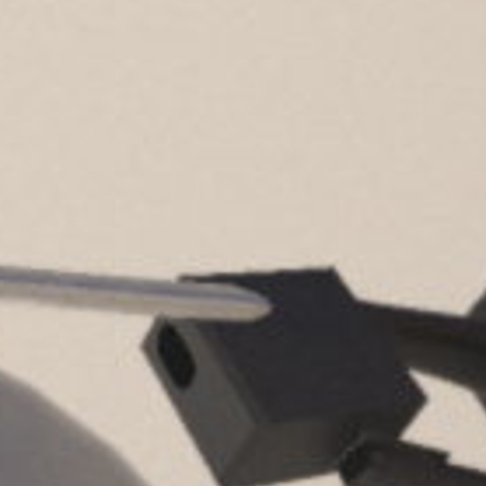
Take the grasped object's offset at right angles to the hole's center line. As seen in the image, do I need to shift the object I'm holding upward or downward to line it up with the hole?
downward
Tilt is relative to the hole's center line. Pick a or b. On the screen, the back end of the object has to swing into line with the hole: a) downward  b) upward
a
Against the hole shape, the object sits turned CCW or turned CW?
CCW
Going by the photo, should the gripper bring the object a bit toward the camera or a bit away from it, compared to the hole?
A bit away from the camera, 26.8 mm.
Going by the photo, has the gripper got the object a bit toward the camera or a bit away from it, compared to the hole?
A bit toward the camera, 26.8 mm.
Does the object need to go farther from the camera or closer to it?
Farther from the camera, by 26.8 mm.
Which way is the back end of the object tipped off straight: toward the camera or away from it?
The back end is tipped away from the camera.
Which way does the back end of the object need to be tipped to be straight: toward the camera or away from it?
The back end needs to be tipped toward the camera.
